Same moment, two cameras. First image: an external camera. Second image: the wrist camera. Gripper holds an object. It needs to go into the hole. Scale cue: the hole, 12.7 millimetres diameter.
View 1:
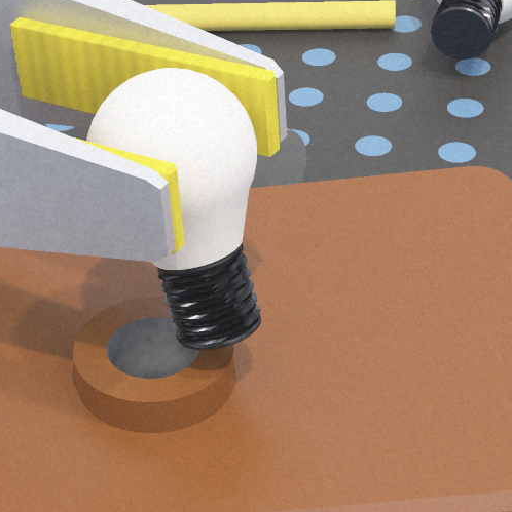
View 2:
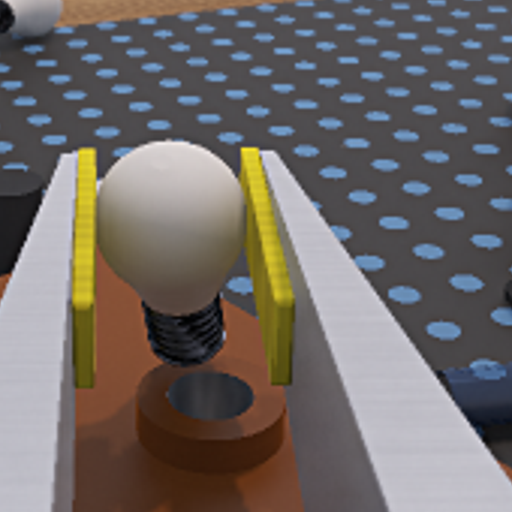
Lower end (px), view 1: (219, 330)
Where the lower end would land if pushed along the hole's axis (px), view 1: (220, 355)
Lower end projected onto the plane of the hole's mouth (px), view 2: (186, 362)
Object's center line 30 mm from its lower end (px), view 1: (161, 121)
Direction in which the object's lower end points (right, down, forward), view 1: [0.28, 0.89, 0.35]
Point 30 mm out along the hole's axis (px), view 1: (138, 165)
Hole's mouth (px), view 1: (153, 347)
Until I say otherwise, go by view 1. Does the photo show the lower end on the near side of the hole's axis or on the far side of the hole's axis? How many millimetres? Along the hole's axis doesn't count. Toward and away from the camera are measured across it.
Near side, 2.5 mm
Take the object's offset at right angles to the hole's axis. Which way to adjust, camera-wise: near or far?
Far.
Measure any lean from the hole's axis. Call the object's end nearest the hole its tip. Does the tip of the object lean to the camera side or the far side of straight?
It leans to the camera side, by 16°.
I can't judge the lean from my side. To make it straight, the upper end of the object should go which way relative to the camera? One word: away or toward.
toward
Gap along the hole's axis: 4.3 mm
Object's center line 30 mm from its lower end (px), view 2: (167, 195)
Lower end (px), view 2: (187, 337)
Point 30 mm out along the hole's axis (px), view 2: (214, 209)
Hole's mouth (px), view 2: (210, 395)
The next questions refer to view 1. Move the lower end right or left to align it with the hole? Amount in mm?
Left, 9.0 mm
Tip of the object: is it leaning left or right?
Right.
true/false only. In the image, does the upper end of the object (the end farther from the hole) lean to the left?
true
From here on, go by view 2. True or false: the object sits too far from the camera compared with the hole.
True
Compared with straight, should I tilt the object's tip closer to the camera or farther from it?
Closer to the camera.
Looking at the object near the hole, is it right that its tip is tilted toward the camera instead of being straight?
No
